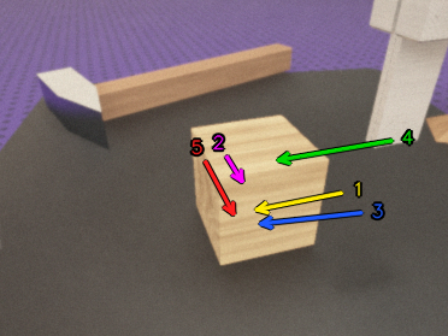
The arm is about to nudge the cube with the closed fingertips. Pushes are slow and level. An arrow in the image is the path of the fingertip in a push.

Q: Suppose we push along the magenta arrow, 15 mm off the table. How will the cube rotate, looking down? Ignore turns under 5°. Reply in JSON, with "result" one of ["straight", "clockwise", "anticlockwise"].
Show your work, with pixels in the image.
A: The push goes from [226, 156] to [242, 181].
In the image, it goes mostly down.
The center of mass is at [252, 186]. Projected to the push's height, it's at [252, 199].
The push's line passes through the center of mass.
Pushing down, through the center of mass, slides it with almost no turn.
Answer: {"result": "straight"}
